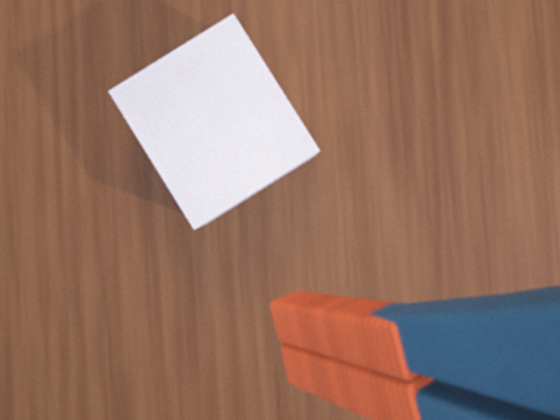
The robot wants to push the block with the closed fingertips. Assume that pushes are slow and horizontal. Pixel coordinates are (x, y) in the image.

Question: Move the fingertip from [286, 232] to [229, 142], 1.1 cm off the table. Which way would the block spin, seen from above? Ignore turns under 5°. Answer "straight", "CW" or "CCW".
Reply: straight
